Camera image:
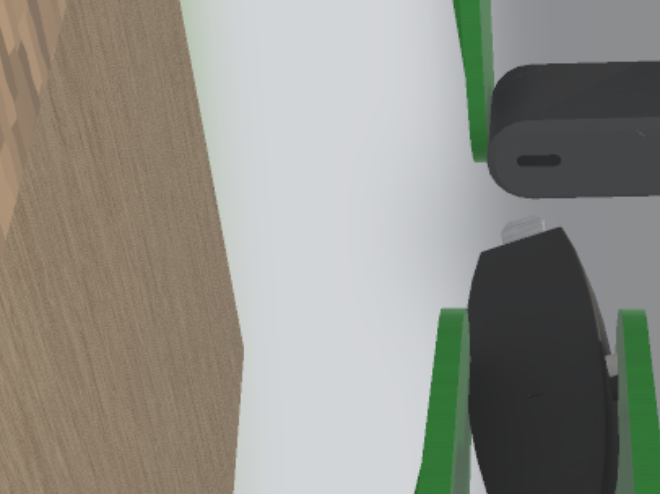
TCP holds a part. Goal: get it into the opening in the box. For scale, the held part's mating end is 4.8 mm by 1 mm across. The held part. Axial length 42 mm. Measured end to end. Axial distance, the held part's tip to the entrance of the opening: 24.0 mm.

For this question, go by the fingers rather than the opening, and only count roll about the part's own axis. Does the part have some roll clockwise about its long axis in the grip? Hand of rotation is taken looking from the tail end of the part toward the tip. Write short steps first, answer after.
Across its tip, its midline runs from (506, 225) to (537, 215)
Square in the fingers, that would run from (505, 221) to (538, 219)
So it's rolled about 19° counterclockwise
Answer: No
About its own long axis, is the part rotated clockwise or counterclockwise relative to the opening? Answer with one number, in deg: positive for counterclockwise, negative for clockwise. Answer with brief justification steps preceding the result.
Across its tip, its midline runs from (506, 225) to (537, 215)
Matched to the opening, that would run from (505, 221) to (538, 219)
So it's rolled about 18° counterclockwise
Answer: 18
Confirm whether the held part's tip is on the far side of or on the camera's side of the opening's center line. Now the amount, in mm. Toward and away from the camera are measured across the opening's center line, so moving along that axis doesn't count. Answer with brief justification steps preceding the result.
Tip at (521, 220), opening at (539, 160)
Gap along the axis ≈ 24.0 mm
Pushed straight in, it lands at (526, 112)
Its miss has a component of 48.0 px towards the camera
Scale that way ≈ 7.18 px/mm
Offset = 48.0 / 7.18 = 6.7 mm
Answer: Camera's side, 6.7 mm
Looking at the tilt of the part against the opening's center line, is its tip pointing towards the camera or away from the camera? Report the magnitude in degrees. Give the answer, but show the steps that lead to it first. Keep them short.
If it were straight, the part would be seen about 33° from end-on
It's seen about 39° from end-on
Its tail end leans 39 - 33 = 6° away from the camera, so its tip points towards the camera
Answer: Towards, 6 degrees
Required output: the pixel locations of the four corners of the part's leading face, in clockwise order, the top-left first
(505, 222), (536, 212), (538, 217), (507, 227)
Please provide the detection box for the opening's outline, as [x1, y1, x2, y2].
[516, 154, 561, 166]
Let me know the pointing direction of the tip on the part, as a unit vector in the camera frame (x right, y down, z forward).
[-0.07, -0.68, 0.73]
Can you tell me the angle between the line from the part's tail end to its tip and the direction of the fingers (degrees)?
6 degrees
